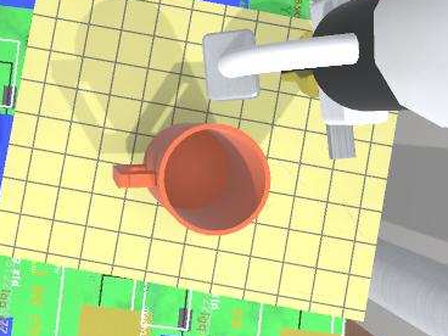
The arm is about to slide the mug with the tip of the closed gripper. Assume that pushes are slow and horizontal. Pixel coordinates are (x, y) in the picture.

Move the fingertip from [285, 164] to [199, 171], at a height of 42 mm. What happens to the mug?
It slides along with almost no turn.
